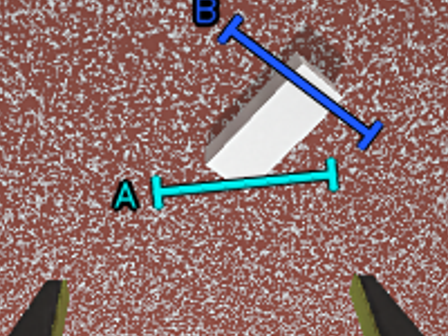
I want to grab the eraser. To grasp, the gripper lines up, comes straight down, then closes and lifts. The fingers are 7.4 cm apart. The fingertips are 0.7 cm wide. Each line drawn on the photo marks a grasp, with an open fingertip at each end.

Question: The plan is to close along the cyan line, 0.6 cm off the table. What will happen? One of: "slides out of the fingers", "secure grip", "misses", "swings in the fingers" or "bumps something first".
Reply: slides out of the fingers
